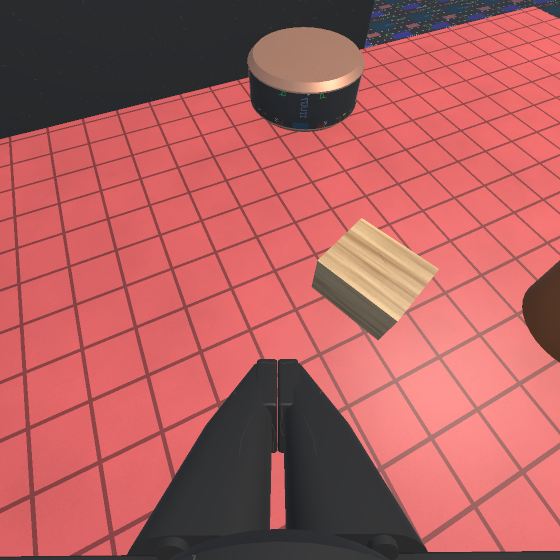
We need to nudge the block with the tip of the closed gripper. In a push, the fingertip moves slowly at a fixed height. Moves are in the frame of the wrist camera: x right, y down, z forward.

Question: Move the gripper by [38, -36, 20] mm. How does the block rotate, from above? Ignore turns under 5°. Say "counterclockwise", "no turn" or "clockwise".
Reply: no turn
